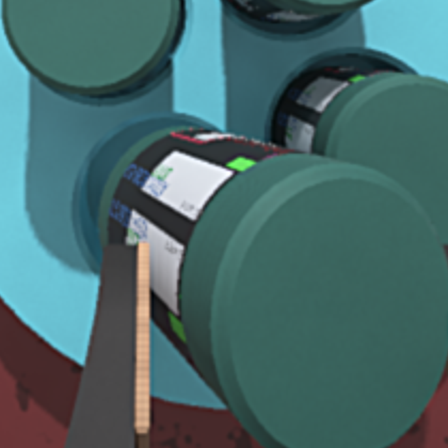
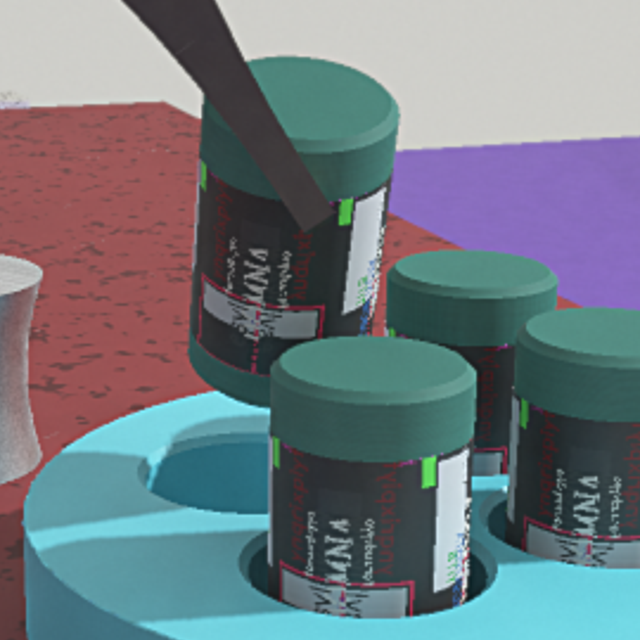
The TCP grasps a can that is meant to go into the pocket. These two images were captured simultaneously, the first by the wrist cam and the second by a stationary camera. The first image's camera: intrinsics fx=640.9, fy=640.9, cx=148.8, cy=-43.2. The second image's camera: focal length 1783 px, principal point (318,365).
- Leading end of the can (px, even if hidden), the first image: (179,213)
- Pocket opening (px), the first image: (165,208)
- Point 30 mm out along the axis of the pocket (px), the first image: (169,238)
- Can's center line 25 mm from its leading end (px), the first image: (221,238)
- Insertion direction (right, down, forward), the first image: [0.00, 0.14, 0.99]
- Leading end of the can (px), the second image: (277,360)
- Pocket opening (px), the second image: (251,470)
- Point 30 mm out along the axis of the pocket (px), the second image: (252,353)
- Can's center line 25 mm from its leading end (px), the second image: (285,272)
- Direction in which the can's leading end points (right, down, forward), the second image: [-0.09, 0.81, 0.58]
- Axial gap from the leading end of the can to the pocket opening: 28.8 mm
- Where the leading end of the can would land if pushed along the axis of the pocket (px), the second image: (275,473)
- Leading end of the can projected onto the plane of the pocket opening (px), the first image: (174,188)
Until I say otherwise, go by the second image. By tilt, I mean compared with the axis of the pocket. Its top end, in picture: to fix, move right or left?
left
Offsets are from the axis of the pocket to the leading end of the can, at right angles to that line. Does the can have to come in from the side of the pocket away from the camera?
No
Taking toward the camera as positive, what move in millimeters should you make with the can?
-2.0 mm
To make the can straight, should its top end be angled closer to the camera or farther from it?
It should be angled farther from the camera.
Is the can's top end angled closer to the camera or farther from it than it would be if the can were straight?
It's angled closer to the camera.
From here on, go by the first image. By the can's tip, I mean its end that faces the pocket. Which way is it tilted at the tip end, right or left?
left
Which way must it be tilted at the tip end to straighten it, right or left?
right
